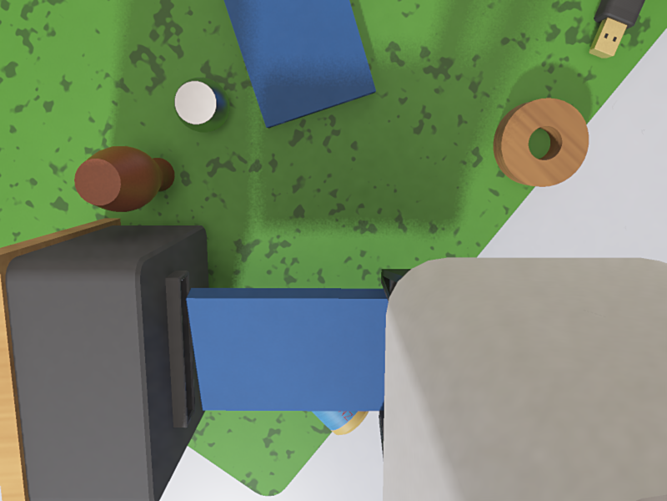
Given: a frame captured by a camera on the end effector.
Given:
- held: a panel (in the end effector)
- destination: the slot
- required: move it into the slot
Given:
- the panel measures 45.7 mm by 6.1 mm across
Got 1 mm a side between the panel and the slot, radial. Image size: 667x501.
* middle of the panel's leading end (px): (196, 351)
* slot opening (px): (188, 348)
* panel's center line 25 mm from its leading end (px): (272, 352)
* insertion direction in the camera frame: [-1.00, 0.00, 0.01]
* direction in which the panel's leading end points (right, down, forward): [-1.00, 0.00, 0.01]
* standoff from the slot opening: 3.8 mm
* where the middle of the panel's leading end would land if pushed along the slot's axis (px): (185, 351)
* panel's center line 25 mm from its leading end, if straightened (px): (272, 352)
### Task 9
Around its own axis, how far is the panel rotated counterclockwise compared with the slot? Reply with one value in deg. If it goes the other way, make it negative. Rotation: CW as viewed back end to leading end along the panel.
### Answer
18
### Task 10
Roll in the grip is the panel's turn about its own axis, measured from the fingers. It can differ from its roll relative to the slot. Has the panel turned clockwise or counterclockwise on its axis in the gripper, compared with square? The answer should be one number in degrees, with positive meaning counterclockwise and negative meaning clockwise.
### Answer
18
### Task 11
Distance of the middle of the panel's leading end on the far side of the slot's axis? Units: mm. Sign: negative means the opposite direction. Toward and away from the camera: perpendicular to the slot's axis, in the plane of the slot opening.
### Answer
-3.2
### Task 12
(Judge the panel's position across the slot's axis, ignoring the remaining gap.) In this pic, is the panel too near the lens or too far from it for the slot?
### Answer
Too near
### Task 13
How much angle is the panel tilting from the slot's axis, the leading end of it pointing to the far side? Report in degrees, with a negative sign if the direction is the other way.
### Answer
0
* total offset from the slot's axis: 3.4 mm
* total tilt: 0°
